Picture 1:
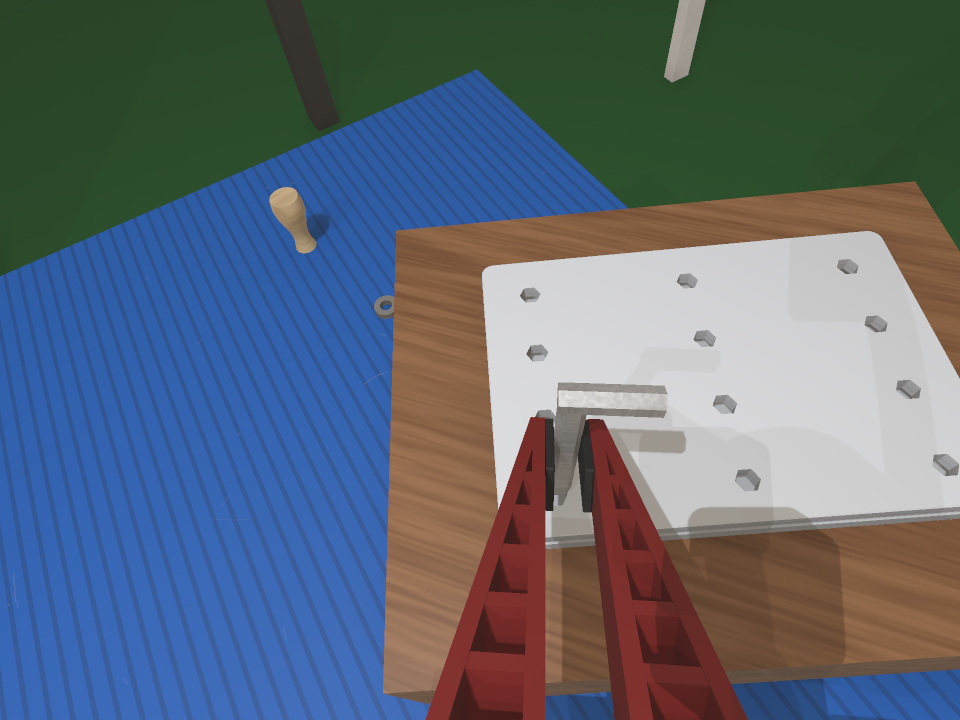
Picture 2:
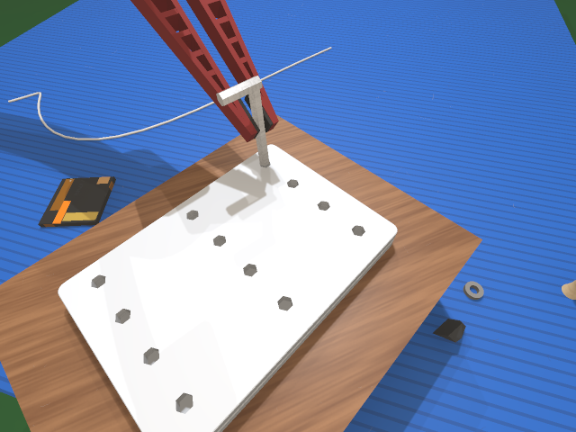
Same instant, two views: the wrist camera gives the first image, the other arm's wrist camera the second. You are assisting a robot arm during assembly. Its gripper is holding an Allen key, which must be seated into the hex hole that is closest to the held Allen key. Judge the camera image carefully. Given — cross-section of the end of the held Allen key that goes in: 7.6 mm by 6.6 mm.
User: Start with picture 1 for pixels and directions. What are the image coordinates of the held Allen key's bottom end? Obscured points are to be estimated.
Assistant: [559, 485]

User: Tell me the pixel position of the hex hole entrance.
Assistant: [554, 495]

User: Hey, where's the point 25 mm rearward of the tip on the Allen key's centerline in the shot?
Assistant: [564, 455]

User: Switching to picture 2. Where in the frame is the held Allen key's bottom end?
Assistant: [264, 162]

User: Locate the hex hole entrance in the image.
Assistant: [265, 163]

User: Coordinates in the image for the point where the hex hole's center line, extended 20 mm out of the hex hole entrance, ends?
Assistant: [262, 142]

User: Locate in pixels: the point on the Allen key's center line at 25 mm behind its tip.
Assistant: [260, 134]

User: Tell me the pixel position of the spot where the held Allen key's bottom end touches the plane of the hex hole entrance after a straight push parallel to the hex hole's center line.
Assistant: [265, 166]

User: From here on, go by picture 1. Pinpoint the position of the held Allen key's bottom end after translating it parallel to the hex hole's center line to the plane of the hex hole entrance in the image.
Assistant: [559, 489]

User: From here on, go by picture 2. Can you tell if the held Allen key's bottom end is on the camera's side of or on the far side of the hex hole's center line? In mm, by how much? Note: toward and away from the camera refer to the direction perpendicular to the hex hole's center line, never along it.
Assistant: 2.5 mm to the camera's side

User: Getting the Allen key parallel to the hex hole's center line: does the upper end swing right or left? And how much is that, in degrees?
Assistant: 1 deg right
